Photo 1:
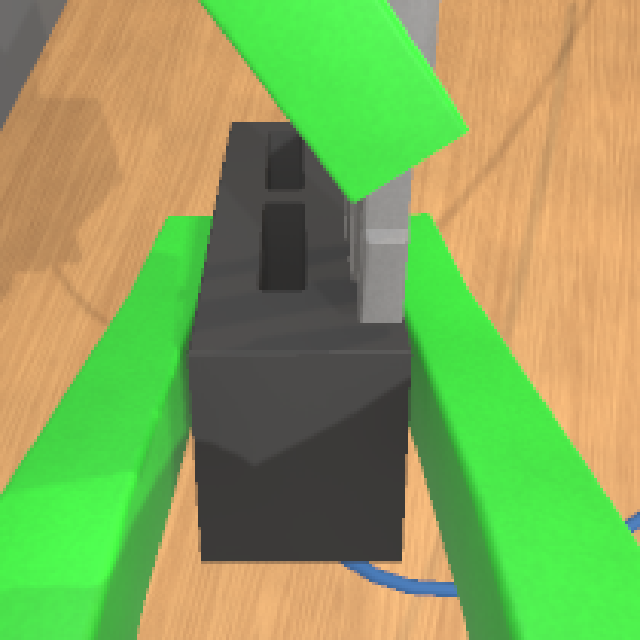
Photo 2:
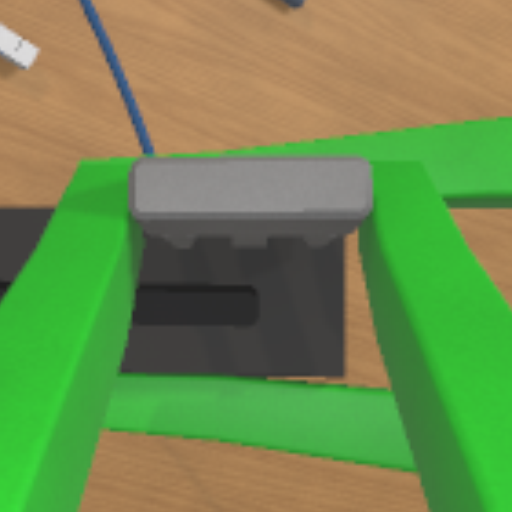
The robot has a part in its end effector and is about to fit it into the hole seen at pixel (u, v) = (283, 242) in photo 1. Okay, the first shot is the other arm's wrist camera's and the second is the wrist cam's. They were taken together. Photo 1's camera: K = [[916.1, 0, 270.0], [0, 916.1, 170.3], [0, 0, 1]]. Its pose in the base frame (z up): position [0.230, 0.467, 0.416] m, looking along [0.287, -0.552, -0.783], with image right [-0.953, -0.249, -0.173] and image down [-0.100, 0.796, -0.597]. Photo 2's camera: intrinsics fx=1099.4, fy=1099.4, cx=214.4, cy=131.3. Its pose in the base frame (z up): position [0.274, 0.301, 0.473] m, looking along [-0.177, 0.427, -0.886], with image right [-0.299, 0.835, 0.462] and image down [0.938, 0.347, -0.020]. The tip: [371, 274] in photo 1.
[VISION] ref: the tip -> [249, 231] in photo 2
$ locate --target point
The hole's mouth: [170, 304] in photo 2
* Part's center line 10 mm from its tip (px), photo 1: [374, 214]
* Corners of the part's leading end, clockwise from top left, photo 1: [344, 233], [381, 233], [403, 323], [358, 323]
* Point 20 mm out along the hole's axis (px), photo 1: [281, 130]
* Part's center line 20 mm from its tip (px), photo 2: [249, 216]
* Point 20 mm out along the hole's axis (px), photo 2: [162, 299]
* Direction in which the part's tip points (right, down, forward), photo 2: [0.03, 0.22, 0.98]
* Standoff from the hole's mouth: 1.9 mm
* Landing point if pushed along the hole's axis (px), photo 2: [249, 232]
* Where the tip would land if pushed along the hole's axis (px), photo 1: [370, 285]
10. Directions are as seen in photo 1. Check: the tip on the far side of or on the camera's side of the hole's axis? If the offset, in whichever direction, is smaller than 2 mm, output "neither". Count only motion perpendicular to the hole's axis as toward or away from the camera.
Camera's side
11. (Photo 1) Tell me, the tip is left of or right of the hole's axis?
Right
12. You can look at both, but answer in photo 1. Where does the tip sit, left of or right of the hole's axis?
Right
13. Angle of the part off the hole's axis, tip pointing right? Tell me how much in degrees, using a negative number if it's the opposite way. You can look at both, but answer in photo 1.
-1.2
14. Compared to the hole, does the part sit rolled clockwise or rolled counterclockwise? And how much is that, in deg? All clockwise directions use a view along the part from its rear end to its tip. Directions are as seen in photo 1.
Counterclockwise, 1.3 degrees
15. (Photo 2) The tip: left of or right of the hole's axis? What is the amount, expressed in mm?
Right, 14.7 mm
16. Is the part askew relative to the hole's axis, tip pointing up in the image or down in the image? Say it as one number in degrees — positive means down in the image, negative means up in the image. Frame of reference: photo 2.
1.2
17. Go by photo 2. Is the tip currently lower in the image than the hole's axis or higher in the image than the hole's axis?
Higher
